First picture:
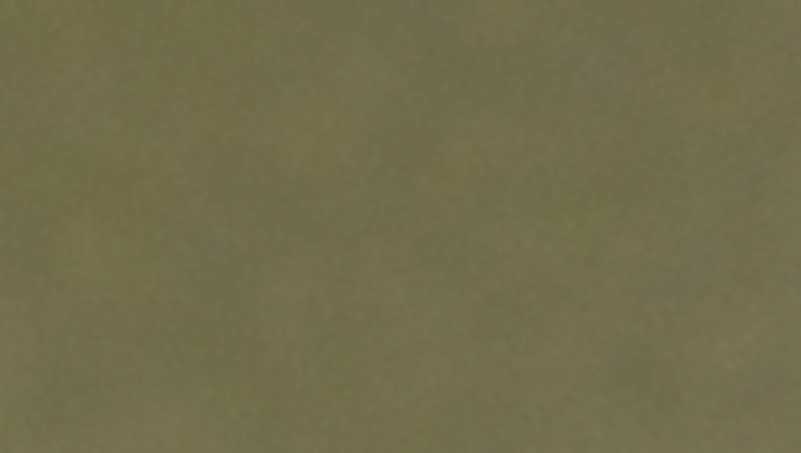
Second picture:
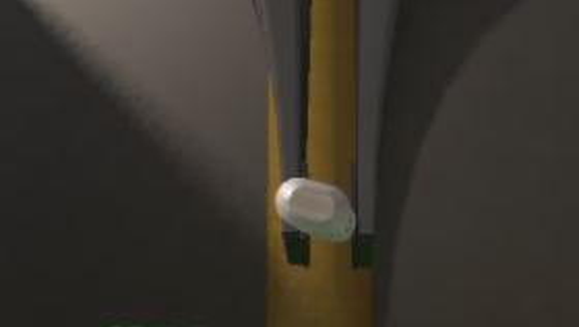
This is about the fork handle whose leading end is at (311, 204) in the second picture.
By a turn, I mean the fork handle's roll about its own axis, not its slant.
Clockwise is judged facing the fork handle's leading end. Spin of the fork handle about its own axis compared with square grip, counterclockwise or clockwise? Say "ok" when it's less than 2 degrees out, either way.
Clockwise
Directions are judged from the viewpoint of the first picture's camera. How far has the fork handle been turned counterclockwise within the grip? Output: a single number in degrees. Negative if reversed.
14
